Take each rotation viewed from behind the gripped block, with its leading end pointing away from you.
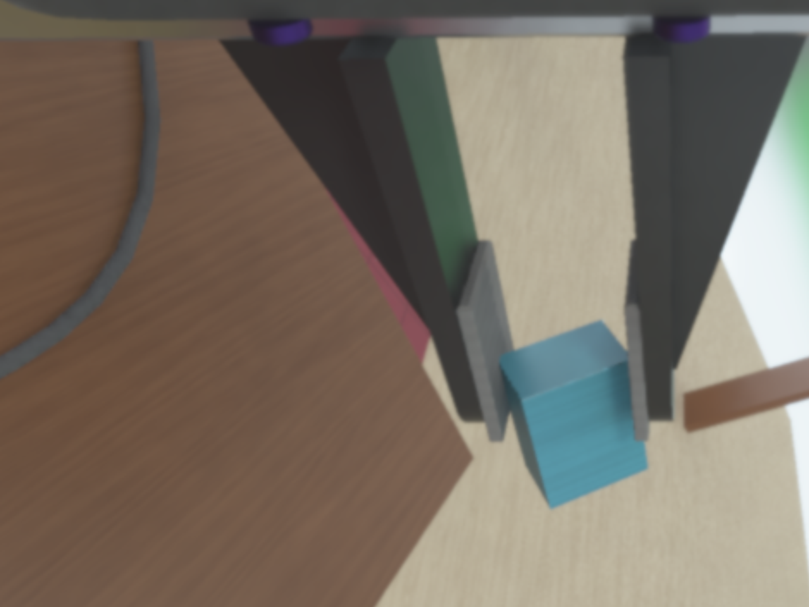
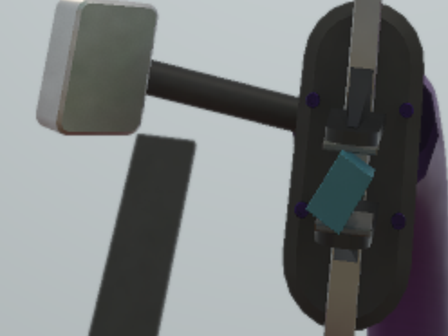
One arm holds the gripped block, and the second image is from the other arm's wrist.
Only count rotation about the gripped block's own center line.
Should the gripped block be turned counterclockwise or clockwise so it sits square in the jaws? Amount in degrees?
Clockwise, 28 deg
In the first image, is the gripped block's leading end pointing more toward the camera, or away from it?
Away
